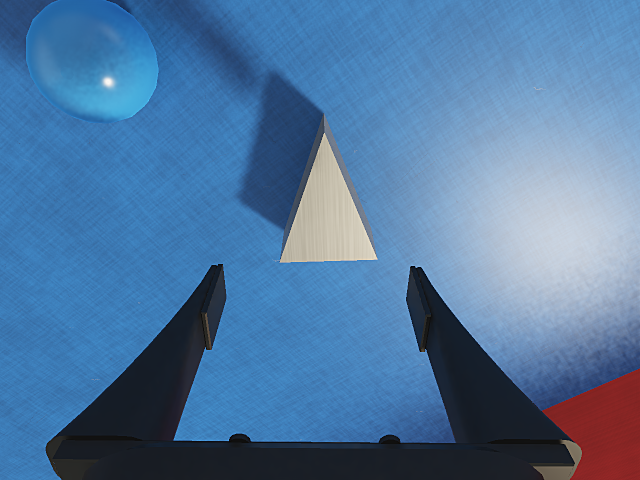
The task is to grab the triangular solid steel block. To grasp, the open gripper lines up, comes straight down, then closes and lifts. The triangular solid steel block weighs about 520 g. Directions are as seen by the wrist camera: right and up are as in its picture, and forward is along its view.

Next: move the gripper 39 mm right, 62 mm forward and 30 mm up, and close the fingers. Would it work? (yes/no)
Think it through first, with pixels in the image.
Open fingertips: (320, 216) and (457, 217)
Their height above the table: 24 mm
Way in: a finger hits the triangular solid steel block at (317, 238).
Answer: no

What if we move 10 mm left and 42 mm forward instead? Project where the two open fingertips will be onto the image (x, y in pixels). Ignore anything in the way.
(223, 273) and (372, 275)

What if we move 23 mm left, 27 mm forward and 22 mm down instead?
(186, 322) and (346, 323)

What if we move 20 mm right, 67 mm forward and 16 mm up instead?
(285, 241) and (419, 242)

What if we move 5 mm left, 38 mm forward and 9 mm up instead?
(230, 256) and (382, 257)
